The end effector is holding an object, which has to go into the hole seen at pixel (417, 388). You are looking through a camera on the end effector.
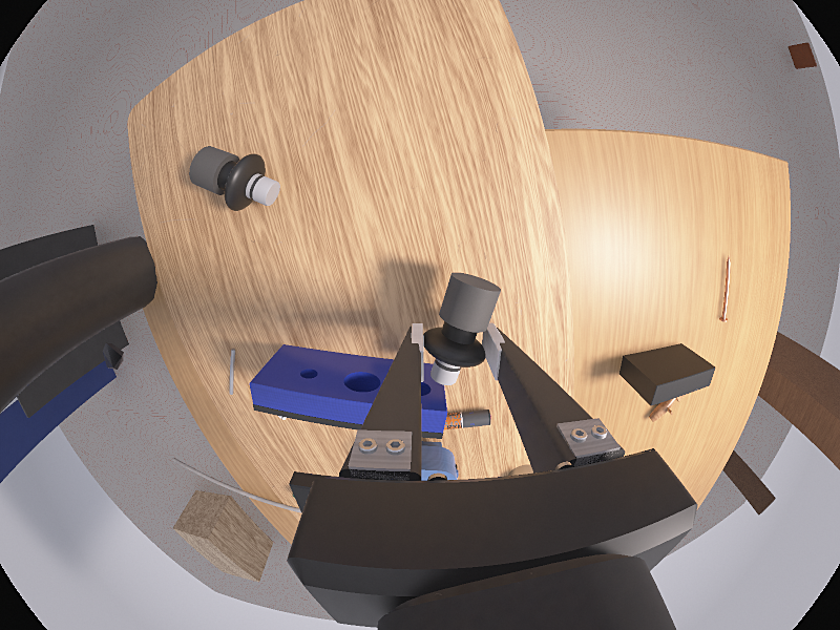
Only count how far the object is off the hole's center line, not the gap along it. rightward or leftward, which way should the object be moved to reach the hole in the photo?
leftward
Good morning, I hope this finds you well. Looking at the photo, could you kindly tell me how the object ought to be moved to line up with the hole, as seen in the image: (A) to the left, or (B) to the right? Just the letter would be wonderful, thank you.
A
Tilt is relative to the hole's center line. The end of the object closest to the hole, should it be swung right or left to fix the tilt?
It should be swung right.
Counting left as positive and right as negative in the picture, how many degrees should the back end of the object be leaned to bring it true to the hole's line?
8.0°
